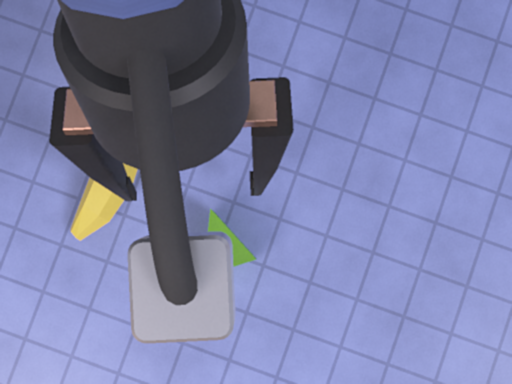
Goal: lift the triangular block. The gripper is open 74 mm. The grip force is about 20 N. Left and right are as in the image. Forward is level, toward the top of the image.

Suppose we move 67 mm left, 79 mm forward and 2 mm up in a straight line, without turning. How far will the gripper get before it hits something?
All the way
